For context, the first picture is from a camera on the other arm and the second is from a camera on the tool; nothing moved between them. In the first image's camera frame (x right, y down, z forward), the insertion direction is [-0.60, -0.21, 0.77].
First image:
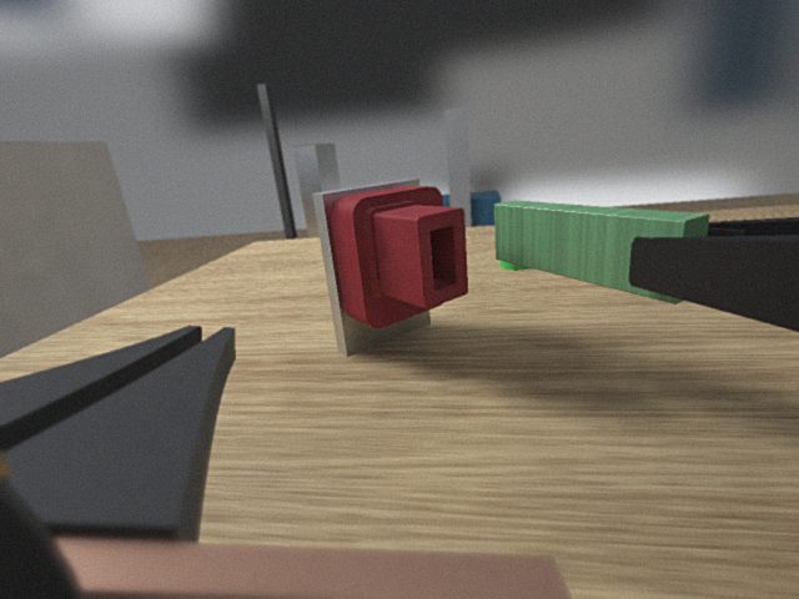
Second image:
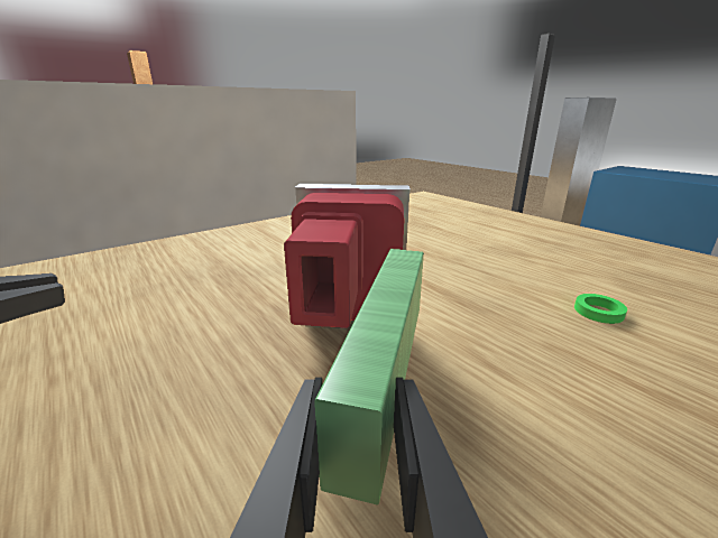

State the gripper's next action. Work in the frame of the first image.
Swing the grasped component's back end 3° up in the image and 8° away from the camera, pivoting on its leading end. Move the grasped component 16 mm down in the image and 33 mm towards the camera. Then guide it straight in.
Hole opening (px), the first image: (445, 258)
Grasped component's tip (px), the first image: (505, 230)
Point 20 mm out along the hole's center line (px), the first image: (479, 265)
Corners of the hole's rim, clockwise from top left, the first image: (431, 231), (454, 225), (458, 283), (435, 291)
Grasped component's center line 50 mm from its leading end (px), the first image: (598, 244)
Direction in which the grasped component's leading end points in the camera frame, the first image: [-0.48, -0.25, 0.84]
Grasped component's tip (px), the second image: (405, 280)
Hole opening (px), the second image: (317, 286)
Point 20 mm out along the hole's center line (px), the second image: (307, 310)
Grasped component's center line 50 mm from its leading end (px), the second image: (380, 355)
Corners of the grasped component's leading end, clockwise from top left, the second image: (390, 248), (423, 251), (419, 311), (387, 307)
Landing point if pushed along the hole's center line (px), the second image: (405, 277)
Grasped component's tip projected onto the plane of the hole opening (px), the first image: (500, 229)
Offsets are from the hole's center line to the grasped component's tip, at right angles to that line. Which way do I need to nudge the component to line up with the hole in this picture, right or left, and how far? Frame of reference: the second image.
Left, 35 mm
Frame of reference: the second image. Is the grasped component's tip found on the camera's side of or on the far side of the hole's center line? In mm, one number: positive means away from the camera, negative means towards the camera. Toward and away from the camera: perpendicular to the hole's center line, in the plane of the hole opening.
-13
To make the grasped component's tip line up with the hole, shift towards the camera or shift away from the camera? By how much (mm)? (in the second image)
Away, 13 mm
